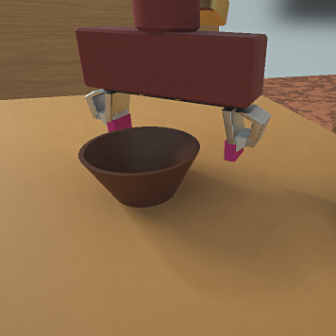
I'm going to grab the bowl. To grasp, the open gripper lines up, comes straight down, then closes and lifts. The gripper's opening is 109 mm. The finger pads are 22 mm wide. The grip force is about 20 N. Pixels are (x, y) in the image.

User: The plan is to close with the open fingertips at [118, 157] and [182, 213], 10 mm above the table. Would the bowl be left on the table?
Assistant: No.
